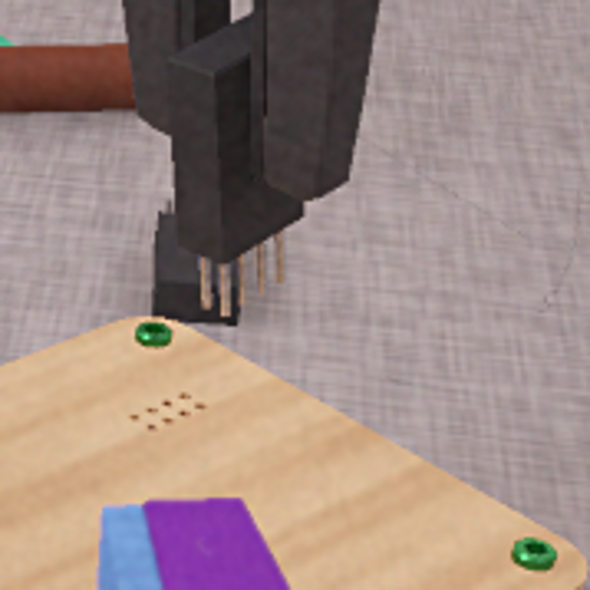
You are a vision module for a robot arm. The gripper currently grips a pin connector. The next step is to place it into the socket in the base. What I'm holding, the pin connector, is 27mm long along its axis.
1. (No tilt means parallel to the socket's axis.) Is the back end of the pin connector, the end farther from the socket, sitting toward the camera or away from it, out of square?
Toward the camera
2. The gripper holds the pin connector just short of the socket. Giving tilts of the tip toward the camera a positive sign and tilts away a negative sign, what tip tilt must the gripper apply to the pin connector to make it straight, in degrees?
+5°
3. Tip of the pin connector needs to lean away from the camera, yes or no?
No
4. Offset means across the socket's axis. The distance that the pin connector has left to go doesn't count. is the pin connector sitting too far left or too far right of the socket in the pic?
too far right
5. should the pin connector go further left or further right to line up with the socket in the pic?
further left
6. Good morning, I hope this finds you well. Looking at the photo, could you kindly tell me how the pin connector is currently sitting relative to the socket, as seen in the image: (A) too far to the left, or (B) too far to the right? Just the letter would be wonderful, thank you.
B
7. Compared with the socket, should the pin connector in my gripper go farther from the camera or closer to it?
It should go farther from the camera.
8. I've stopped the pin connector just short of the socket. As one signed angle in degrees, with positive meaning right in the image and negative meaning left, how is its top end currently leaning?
-10°
